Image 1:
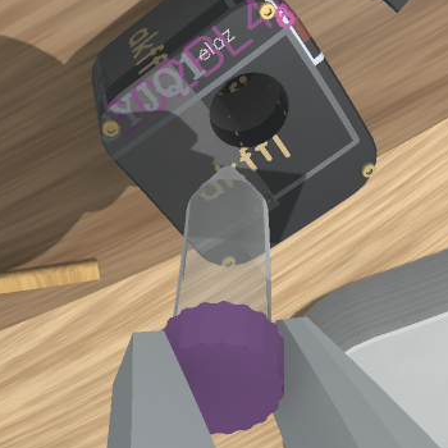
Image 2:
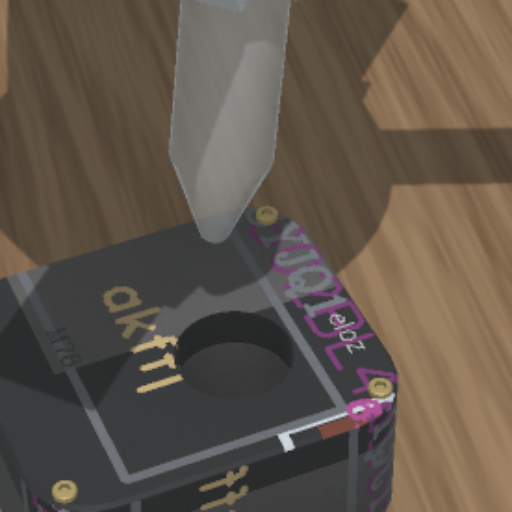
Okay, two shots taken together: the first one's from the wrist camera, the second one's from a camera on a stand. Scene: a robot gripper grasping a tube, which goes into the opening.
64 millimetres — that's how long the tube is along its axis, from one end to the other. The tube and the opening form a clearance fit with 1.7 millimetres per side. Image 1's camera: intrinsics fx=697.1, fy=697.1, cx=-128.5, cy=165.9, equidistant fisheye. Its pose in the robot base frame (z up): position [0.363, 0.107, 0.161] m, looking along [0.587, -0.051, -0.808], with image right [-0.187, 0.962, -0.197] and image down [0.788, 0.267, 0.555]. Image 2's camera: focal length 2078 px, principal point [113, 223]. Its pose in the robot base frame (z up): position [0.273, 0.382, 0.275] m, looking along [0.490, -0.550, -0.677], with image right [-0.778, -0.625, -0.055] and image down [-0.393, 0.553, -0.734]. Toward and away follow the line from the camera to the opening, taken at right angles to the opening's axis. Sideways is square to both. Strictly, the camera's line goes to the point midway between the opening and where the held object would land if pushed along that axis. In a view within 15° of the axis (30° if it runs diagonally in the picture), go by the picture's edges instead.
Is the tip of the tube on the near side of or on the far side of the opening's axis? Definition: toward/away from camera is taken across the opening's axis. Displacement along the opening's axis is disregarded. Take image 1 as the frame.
far side
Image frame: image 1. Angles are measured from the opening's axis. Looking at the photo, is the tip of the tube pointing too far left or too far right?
It's pointing too far right.
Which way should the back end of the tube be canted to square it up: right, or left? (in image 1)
It should be canted right.
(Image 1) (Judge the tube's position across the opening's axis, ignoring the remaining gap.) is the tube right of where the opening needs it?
no
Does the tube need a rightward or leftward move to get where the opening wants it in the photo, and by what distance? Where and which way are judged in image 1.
Rightward, 11 mm
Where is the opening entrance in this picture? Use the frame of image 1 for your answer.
[249, 111]
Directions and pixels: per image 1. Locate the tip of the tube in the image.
[227, 174]
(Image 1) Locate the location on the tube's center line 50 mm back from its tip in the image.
[221, 330]
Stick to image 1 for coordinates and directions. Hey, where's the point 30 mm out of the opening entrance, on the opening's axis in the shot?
[284, 182]
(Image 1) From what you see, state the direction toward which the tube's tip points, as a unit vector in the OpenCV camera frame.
[0.42, -0.52, 0.75]
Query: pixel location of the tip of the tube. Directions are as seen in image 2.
[214, 236]
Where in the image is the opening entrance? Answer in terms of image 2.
[233, 354]
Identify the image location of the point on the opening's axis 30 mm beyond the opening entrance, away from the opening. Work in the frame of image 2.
[230, 226]
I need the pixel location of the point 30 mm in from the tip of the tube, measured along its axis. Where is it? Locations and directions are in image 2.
[228, 79]
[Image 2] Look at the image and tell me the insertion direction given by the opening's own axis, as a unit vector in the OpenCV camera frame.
[0.05, 0.73, 0.68]
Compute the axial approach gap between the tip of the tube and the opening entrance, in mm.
18 mm
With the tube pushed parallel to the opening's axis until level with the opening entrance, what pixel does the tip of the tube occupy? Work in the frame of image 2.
[216, 310]
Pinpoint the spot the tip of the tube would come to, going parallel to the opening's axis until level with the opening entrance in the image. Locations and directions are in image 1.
[211, 132]
